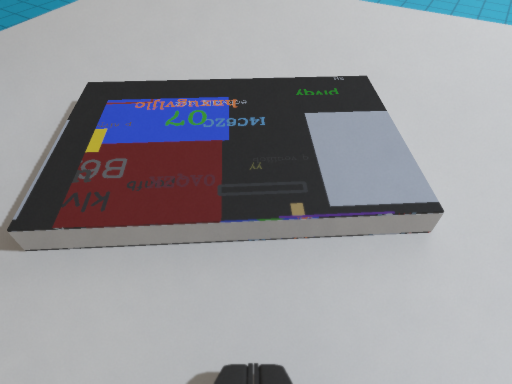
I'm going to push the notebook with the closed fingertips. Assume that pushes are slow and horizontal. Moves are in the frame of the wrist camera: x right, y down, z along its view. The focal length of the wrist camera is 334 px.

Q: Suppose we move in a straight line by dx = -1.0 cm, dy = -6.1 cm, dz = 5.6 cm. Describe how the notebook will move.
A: It slides along with almost no turn.

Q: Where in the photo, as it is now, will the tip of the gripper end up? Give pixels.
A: [231, 162]

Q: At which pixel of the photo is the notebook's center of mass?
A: [231, 145]
